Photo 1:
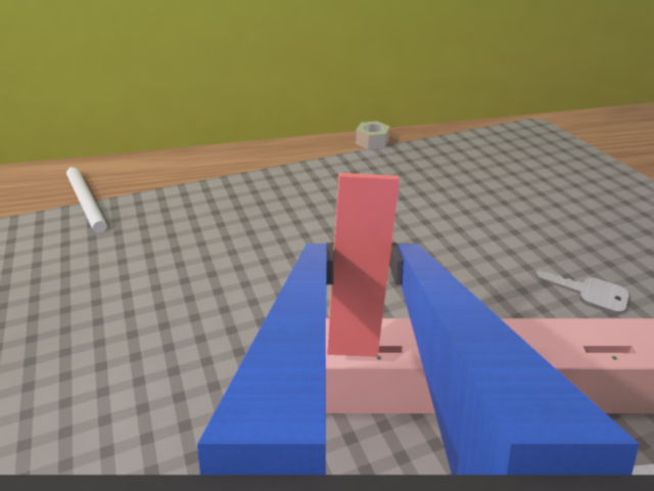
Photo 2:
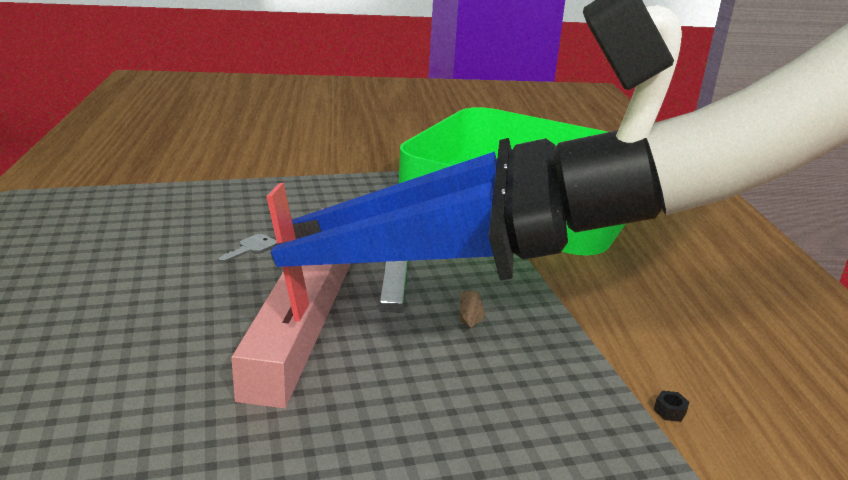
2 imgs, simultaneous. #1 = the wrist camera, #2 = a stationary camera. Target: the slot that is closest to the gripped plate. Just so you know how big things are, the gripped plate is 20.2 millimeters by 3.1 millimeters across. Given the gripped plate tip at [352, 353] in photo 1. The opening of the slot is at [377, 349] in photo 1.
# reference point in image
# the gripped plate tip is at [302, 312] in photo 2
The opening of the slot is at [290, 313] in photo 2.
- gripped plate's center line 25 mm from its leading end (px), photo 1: [357, 300]
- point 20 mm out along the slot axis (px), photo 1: [380, 315]
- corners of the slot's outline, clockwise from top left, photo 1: [352, 345], [402, 345], [403, 352], [353, 352]
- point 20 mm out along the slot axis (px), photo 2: [289, 284]
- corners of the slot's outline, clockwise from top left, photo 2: [292, 303], [298, 304], [288, 323], [281, 322]
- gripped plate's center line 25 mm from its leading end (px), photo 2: [293, 273]
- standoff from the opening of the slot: 9.2 mm
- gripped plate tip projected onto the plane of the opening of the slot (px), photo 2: [302, 326]
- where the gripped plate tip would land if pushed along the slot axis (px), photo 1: [351, 368]
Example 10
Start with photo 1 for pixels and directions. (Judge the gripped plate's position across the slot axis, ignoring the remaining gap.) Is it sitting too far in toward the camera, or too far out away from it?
Too far in toward the camera
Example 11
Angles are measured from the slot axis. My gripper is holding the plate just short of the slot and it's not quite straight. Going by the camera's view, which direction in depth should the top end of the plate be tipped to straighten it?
Toward the camera
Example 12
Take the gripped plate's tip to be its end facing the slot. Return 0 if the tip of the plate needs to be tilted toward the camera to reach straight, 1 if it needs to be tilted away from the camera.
1
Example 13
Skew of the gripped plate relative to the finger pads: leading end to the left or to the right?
left
